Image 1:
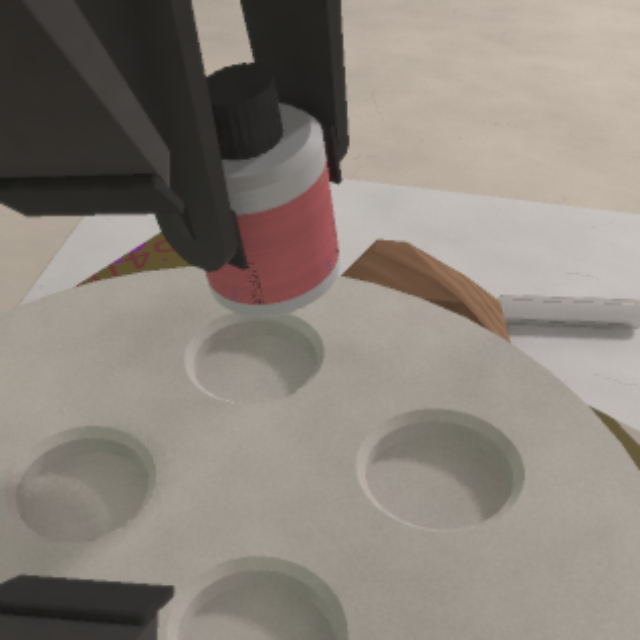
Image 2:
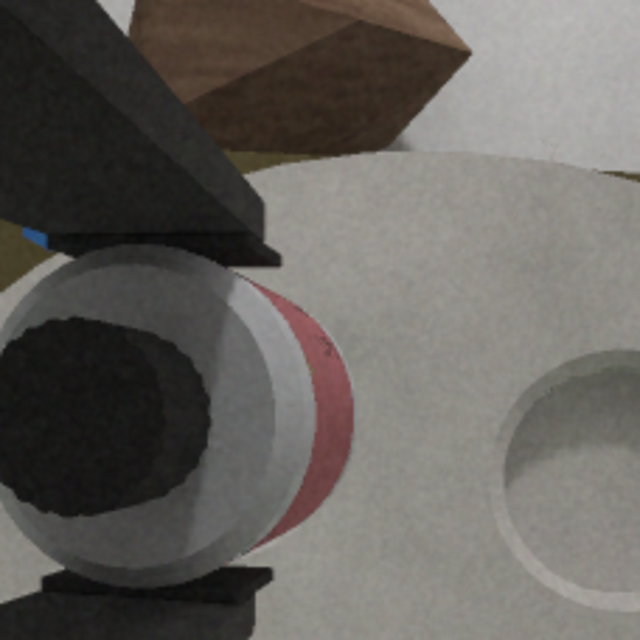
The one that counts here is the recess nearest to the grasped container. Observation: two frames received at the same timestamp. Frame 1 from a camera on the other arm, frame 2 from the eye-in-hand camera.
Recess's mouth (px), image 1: (253, 354)
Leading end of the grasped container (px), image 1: (275, 277)
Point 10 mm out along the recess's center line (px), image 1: (250, 323)
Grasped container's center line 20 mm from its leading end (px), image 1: (260, 205)
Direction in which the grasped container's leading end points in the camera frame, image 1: [0.25, 0.65, 0.72]
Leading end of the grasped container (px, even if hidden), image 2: (234, 415)
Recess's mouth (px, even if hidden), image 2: (215, 437)
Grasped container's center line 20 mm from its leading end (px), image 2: (184, 416)
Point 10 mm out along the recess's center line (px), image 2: (199, 432)
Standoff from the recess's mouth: 27 mm
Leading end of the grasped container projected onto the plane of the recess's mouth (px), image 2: (271, 433)
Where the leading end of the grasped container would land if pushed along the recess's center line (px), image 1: (280, 365)
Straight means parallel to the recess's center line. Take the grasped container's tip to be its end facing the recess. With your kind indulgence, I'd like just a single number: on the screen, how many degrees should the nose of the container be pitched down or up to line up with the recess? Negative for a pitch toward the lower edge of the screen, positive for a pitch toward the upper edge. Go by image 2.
-5°
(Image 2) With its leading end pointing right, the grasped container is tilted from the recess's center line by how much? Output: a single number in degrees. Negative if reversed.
4
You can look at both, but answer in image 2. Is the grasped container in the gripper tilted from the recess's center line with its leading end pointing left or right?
Right
